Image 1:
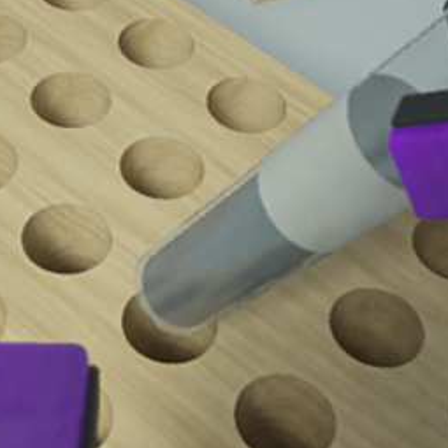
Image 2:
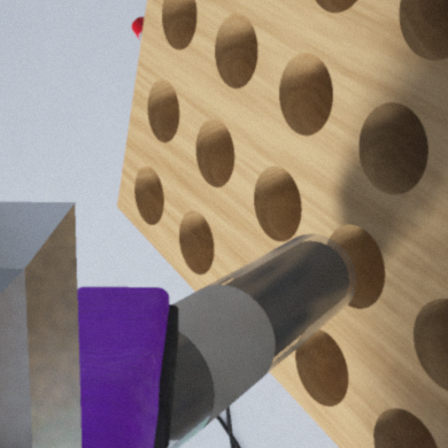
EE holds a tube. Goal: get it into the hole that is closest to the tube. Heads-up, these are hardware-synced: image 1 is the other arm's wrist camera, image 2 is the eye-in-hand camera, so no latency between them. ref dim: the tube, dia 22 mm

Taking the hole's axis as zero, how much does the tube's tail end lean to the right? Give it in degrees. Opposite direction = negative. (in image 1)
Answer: 26

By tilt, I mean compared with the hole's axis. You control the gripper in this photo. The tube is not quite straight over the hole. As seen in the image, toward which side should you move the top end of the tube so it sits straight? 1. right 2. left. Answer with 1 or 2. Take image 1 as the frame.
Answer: 2

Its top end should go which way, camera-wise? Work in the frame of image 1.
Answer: Away from the camera.

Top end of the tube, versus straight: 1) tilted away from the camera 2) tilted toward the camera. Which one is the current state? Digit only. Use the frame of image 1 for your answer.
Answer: 2
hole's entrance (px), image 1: [169, 322]
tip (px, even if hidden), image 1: [174, 290]
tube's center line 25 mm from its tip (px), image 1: [235, 248]
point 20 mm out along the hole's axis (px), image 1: [177, 272]
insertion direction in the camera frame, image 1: [-0.05, 0.61, 0.79]
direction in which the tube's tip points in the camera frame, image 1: [-0.45, 0.37, 0.81]
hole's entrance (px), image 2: [353, 266]
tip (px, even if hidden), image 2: [316, 274]
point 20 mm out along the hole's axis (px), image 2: [295, 279]
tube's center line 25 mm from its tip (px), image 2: [276, 302]
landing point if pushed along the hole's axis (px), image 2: [353, 266]
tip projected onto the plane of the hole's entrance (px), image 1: [169, 322]

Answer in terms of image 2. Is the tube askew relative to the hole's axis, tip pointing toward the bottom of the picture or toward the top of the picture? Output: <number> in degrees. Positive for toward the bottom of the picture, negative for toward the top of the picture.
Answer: -10
